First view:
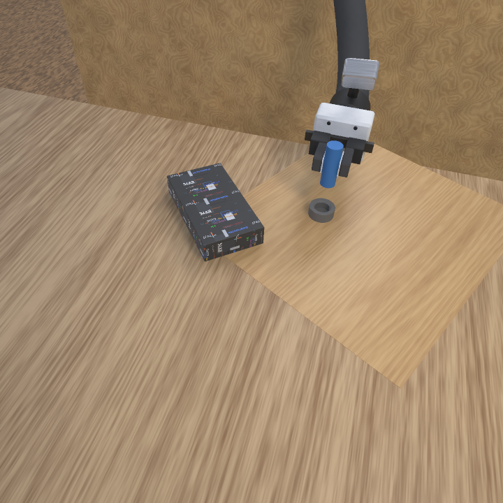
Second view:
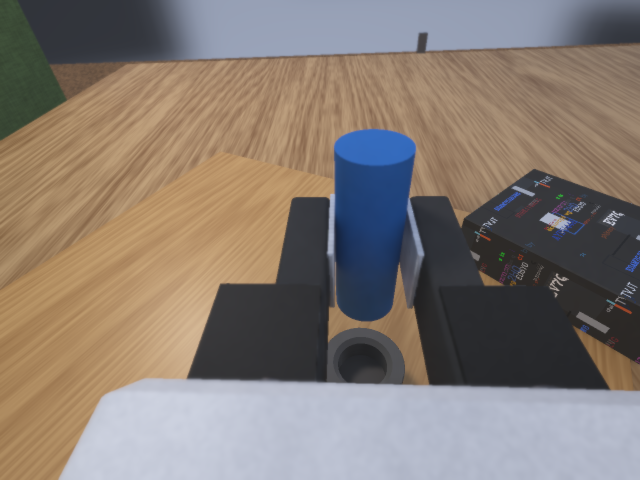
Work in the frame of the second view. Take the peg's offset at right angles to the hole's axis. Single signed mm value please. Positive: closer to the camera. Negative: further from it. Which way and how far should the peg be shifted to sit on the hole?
1.0

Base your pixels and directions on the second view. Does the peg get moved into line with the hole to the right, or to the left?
right

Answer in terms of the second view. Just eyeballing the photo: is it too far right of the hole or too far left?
It's too far left.

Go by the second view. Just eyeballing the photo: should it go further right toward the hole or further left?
It should go further right.
